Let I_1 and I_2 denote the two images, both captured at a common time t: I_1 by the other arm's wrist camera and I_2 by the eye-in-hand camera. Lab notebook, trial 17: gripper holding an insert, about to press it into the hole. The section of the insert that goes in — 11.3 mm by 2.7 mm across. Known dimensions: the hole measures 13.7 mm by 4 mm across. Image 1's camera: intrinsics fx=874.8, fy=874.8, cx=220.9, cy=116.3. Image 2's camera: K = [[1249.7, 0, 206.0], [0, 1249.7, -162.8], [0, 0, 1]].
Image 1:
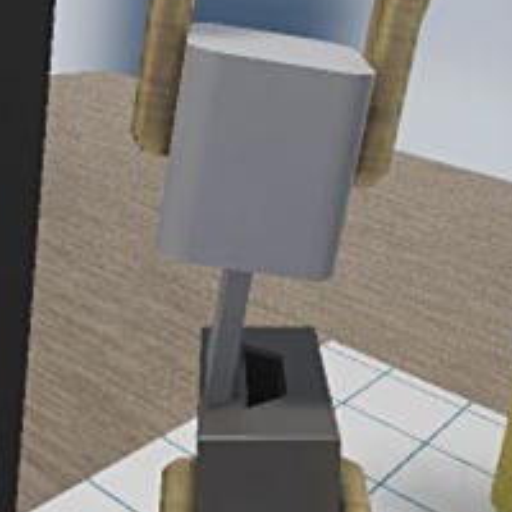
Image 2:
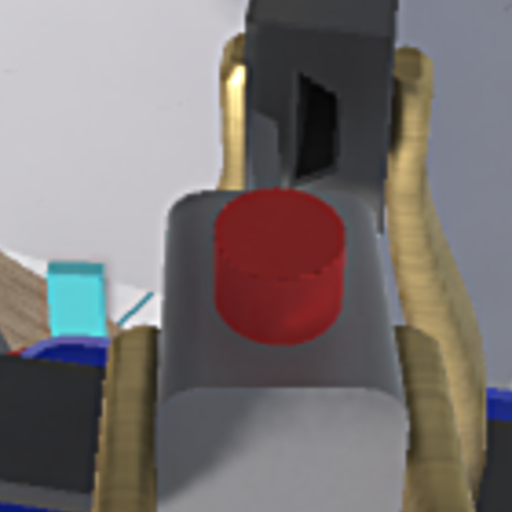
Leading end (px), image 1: (217, 381)
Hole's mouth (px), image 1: (263, 374)
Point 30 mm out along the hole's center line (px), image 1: (266, 125)
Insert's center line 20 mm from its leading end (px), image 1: (246, 217)
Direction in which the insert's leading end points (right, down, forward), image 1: [-0.16, 0.96, 0.23]
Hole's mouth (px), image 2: (315, 132)
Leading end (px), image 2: (262, 151)
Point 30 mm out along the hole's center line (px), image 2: (282, 359)
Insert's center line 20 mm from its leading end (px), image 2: (270, 295)
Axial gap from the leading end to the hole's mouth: 1 mm
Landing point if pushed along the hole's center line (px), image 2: (263, 147)
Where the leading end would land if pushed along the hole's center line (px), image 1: (217, 385)

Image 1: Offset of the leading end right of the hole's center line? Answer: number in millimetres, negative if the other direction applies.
-5

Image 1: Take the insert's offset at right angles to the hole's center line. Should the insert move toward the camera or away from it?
away

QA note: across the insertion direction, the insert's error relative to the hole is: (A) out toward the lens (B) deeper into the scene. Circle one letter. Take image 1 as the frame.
A

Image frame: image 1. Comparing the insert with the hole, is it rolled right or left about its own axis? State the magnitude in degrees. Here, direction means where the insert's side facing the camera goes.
0.2° left

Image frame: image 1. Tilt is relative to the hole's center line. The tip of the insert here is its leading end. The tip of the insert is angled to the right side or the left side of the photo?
It is angled to the left side.

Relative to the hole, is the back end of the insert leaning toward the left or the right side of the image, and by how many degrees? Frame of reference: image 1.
Toward the right side, 9.3 degrees
